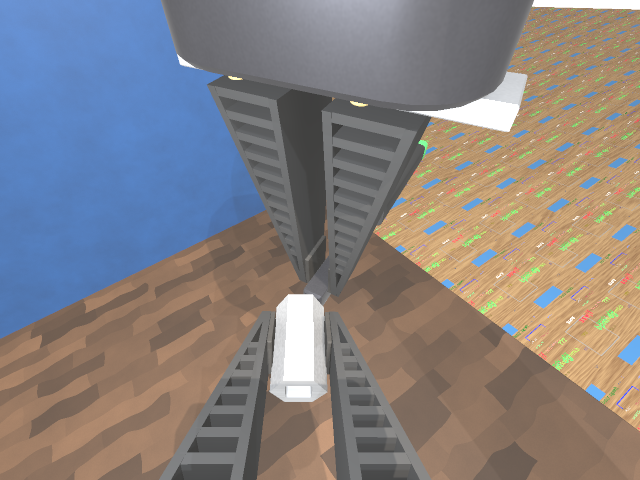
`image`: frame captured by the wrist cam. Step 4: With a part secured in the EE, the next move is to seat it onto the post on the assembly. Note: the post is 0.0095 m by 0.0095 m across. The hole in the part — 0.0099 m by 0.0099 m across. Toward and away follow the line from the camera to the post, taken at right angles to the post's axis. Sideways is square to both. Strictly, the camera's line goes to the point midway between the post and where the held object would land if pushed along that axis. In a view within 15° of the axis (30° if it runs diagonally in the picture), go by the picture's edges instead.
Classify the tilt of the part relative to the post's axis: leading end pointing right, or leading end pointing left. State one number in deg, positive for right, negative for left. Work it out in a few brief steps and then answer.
Leading end at x=300, y=306
30 mm back along its center line: x=299, y=371
If it were straight, that would be at x=261, y=361
The difference has a component of 36.8 px right
At about 2.62 px/mm, that's 36.8 / 2.62 = 14.0 mm
Its back end leans asin(14.0 / 30) = 28° that way, so its leading end points left
Answer: -28
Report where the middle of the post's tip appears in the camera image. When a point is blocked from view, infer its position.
x=311, y=300
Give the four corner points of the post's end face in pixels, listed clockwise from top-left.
x=303, y=291, x=319, y=298, x=318, y=309, x=303, y=302
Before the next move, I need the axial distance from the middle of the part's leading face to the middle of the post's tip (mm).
5.2
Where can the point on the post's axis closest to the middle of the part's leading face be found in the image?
x=305, y=308
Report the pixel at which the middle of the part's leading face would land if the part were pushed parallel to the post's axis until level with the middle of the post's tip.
x=306, y=298
